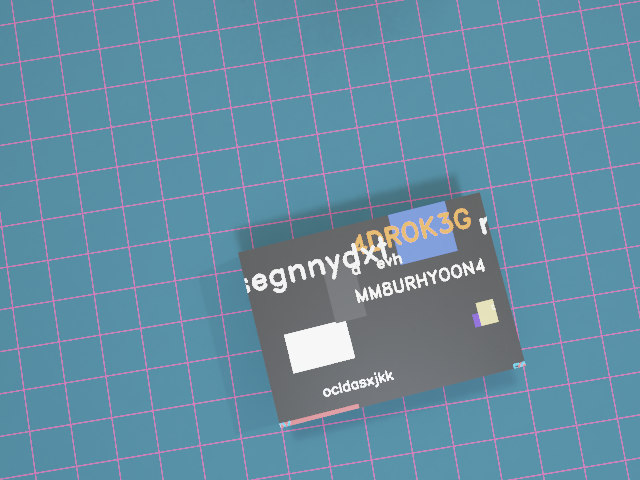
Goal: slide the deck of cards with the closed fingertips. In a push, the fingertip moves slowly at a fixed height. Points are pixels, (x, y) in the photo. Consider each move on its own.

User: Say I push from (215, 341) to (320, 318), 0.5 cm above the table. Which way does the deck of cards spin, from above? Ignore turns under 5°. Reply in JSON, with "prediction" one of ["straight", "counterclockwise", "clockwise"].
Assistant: {"prediction": "straight"}

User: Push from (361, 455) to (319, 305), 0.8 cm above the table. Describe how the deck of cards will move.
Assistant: It slides, and turns clockwise by about 35° (seen from above).

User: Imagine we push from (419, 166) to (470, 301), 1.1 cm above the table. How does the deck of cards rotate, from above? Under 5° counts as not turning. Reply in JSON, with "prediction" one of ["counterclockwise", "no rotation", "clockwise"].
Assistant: {"prediction": "clockwise"}

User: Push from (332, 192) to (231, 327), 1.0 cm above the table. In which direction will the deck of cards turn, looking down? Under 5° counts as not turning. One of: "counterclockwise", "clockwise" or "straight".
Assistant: counterclockwise

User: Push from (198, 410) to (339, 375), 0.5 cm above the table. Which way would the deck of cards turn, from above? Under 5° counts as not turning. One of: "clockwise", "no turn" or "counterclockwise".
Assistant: counterclockwise

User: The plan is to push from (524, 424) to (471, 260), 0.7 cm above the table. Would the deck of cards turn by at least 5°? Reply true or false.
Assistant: true
